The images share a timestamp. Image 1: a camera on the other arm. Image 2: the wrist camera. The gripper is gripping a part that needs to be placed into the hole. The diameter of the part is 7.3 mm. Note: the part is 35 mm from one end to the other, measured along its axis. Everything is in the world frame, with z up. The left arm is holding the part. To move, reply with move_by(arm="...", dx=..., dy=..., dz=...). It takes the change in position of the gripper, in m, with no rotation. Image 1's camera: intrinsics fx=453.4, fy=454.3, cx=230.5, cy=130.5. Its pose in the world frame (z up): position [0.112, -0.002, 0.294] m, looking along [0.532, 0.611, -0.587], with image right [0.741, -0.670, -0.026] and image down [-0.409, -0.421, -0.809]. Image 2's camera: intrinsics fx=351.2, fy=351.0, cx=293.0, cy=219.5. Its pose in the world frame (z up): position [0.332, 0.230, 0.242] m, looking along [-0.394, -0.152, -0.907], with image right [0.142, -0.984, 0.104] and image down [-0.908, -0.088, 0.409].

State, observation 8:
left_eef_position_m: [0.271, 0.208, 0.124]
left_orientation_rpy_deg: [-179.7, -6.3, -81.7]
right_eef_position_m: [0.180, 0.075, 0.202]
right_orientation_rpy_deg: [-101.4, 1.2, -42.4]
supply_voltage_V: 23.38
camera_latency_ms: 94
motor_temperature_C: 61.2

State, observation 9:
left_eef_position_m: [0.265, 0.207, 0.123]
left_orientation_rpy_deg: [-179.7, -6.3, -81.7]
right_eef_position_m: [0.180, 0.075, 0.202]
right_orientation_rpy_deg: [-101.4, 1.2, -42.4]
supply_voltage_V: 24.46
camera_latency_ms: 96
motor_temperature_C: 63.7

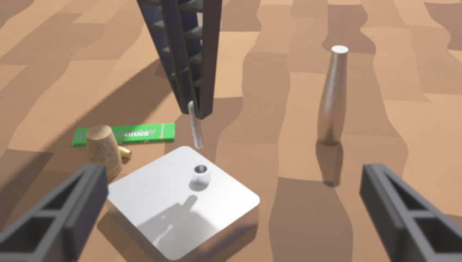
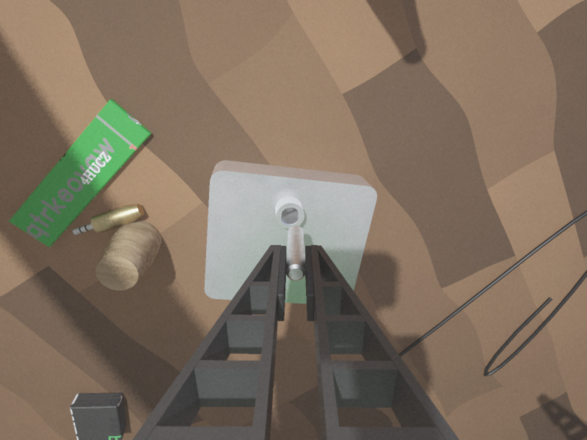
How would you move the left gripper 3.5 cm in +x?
move_by(arm="left", dx=0.035, dy=0.000, dz=0.000)

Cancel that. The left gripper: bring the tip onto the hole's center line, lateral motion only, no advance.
move_by(arm="left", dx=-0.001, dy=0.000, dz=0.000)
